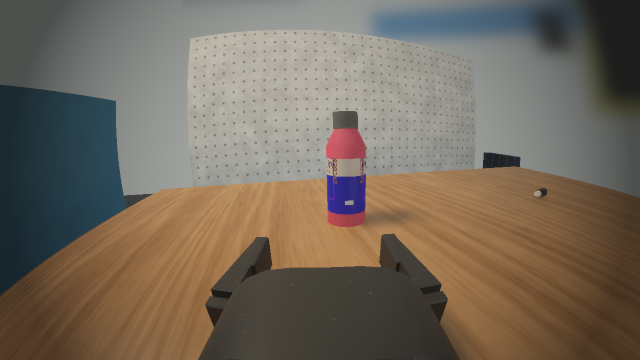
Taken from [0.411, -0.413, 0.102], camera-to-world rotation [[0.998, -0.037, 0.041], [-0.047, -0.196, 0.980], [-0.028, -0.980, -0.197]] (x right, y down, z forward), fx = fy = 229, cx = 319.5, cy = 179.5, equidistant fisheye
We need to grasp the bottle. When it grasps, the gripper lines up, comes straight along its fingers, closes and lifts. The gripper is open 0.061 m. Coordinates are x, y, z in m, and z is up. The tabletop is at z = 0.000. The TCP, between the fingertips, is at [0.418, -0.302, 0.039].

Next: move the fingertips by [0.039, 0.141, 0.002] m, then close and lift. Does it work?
Yes
